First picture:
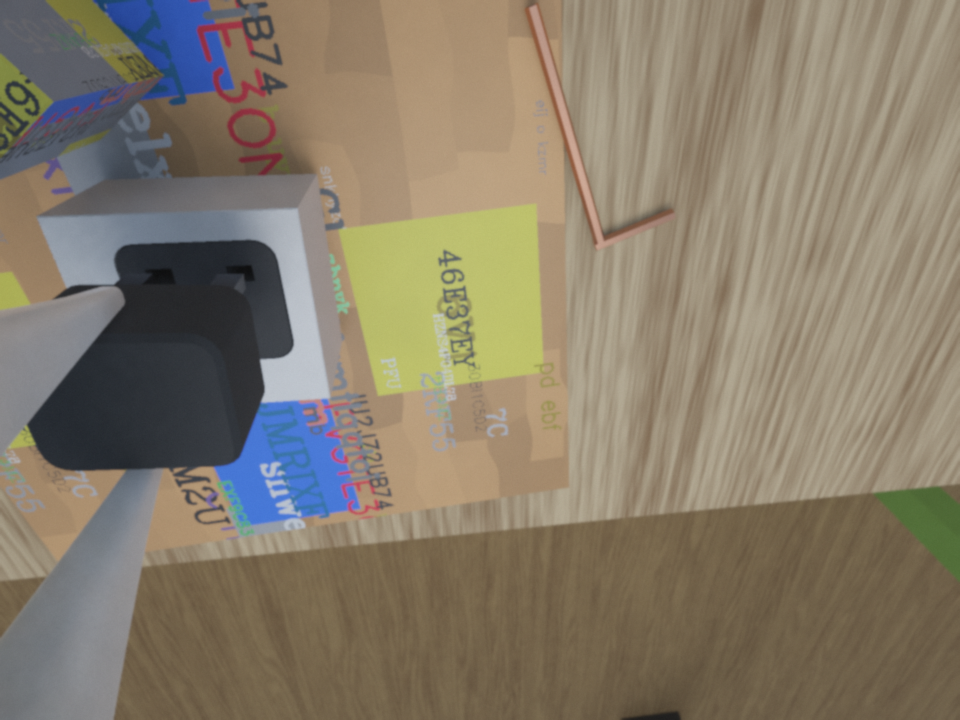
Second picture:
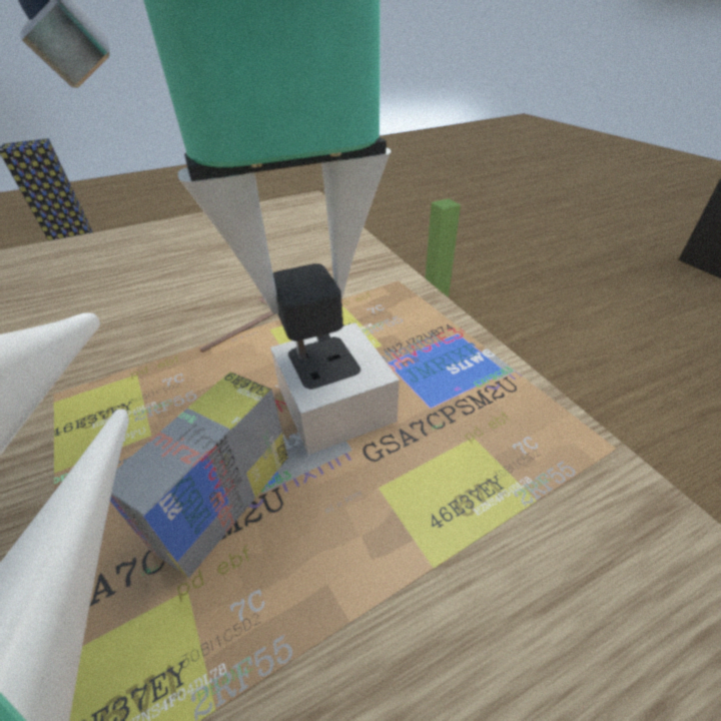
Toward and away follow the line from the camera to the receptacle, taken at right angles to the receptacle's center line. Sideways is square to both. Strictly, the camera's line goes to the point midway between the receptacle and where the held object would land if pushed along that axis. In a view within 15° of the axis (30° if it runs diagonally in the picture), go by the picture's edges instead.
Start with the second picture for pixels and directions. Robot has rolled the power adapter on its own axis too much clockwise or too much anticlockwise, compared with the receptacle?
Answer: clockwise

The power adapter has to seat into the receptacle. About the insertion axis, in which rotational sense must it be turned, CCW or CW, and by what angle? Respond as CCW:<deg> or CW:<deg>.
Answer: CCW:3.1

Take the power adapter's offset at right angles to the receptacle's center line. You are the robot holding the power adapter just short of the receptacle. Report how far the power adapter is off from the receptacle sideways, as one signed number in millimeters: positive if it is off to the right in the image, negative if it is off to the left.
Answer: -5.6 mm
